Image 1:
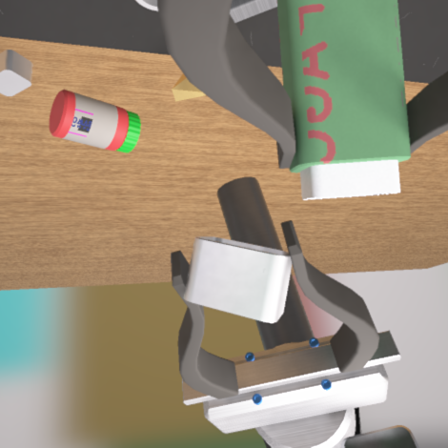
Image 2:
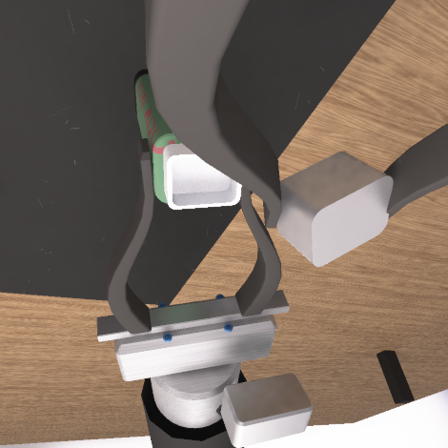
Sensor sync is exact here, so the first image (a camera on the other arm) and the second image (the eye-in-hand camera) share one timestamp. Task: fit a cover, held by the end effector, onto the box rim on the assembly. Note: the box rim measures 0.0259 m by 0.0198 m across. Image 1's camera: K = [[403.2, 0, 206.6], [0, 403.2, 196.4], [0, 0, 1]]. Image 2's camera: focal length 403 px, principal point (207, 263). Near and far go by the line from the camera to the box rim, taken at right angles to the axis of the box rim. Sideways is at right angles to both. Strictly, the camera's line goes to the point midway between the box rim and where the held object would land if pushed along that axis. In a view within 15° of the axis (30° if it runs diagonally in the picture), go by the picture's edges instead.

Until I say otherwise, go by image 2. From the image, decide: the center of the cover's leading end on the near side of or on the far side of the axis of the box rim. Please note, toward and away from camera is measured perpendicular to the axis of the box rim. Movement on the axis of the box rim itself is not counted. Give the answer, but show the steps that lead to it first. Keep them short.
Image 2: leading end at (312, 194), box rim at (205, 181)
Image 1: leading end at (245, 245), box rim at (348, 196)
Let g be the gap along the axis, d the offset away from image 2's camera, and s the offset to the right in image 2
s ≈ 26.8 mm
In image 2 it looks 18.6 mm out along the axis: 0.49 g + 0.86 d - 0.17 s = 18.6
In image 1 it looks 13.1 mm out along the axis: 1.0 g - 0.02 d + 0.01 s = 13.1
Solving: g = 13.2 mm, d = 19.4 mm
Answer: far side
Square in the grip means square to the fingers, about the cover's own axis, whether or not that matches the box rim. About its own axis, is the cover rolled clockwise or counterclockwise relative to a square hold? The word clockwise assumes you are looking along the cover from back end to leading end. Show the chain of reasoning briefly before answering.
Across its leading end, its midline runs from (275, 213) to (347, 176)
Square in the fingers, that would run from (275, 208) to (346, 181)
So it's rolled about 8° counterclockwise
Answer: counterclockwise
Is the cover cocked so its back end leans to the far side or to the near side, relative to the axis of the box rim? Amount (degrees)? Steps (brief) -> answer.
Leading end at (312, 194)
10 mm back along its center line: (332, 208)
If it were straight, that would be at (325, 209)
The difference has a component of 3.7 px to the far side
At about 2.42 px/mm, that's 3.7 / 2.42 = 1.5 mm
Its back end leans asin(1.5 / 10) = 9° that way, so its leading end points to the near side
Answer: far side, 9 degrees
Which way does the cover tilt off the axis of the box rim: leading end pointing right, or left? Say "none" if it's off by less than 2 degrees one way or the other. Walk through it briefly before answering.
Leading end at (312, 194)
10 mm back along its center line: (332, 208)
If it were straight, that would be at (325, 209)
The difference has a component of 6.6 px right
At about 3.36 px/mm, that's 6.6 / 3.36 = 2.0 mm
Its back end leans asin(2.0 / 10) = 12° that way, so its leading end points left
Answer: left
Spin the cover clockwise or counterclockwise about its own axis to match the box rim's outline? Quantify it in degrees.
clockwise, 16 degrees
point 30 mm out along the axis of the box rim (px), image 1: (355, 292)
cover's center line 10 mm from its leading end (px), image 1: (239, 276)
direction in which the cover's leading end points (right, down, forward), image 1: [0.18, -0.98, 0.04]
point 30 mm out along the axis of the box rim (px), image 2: (227, 229)
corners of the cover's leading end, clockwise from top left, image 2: (271, 184), (348, 146), (346, 203), (278, 239)
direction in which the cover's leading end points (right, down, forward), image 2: [-0.44, -0.57, 0.69]
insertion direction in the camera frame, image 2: [-0.21, -0.61, 0.77]
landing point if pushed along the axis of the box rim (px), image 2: (296, 176)
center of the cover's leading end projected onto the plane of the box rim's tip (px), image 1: (242, 203)
